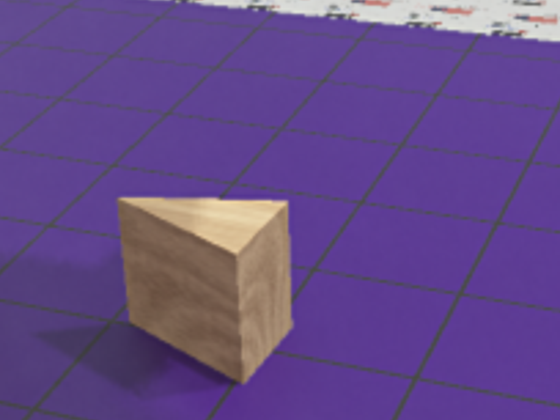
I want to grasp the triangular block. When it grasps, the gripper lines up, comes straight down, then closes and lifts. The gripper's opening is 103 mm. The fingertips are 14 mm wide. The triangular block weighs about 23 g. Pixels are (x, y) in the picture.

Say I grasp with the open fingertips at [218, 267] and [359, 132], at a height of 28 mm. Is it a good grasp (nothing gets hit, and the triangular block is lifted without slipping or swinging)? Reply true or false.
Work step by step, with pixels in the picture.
Way in: a finger hits the triangular block at [234, 225].
Answer: false
